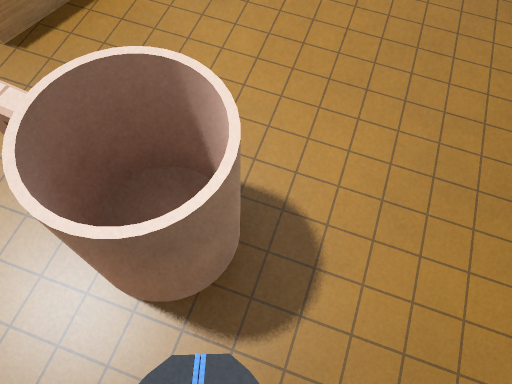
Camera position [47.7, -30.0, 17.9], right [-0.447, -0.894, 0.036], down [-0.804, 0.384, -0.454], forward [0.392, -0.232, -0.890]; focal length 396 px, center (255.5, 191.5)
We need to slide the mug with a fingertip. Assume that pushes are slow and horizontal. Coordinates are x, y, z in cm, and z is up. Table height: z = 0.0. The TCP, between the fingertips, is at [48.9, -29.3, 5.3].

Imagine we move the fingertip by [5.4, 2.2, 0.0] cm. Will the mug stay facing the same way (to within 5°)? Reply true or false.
false

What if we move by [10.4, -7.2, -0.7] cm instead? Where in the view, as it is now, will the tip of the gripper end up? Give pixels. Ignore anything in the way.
[260, 62]

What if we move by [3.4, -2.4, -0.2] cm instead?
[228, 233]

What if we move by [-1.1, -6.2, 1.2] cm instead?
[413, 293]

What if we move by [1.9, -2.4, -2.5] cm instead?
[245, 288]

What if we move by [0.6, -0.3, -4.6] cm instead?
[213, 351]

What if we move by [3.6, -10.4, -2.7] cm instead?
[389, 176]

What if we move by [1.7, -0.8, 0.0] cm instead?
[203, 296]
